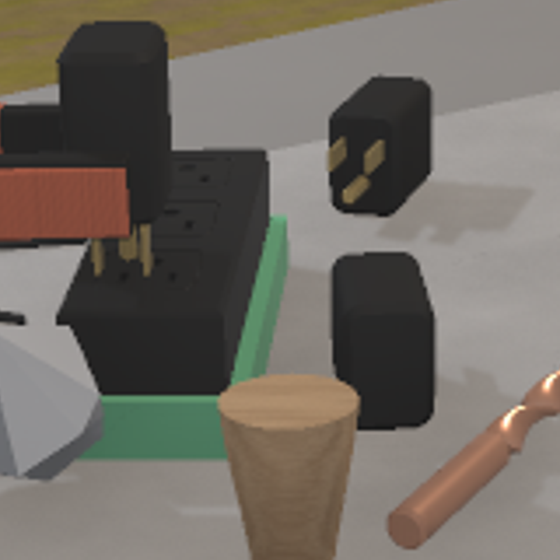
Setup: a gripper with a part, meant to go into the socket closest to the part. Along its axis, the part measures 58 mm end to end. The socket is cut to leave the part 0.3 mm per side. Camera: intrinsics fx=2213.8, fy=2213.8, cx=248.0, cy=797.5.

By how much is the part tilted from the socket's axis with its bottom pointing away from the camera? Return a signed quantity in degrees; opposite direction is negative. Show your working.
If it were straight, the part would be seen about 71° from end-on
It's seen about 71° from end-on
Its top leans 71 - 71 = 0°
So: 0
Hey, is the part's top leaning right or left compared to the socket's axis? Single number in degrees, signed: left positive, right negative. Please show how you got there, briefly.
Bottom at [126, 265]
50 mm back along its center line: [114, 70]
If it were straight, that would be at [112, 70]
The difference has a component of 1.4 px right
At about 4.02 px/mm, that's 1.4 / 4.02 = 0.3 mm
Its top leans asin(0.3 / 50) = 0° that way
So: 0
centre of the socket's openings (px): [149, 269]
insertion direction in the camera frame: [0.04, 0.84, 0.54]
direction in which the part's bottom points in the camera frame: [0.03, 0.84, 0.54]
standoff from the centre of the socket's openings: 1.3 mm
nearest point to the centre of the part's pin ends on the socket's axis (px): [149, 264]
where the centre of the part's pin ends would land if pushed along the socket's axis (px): [126, 269]
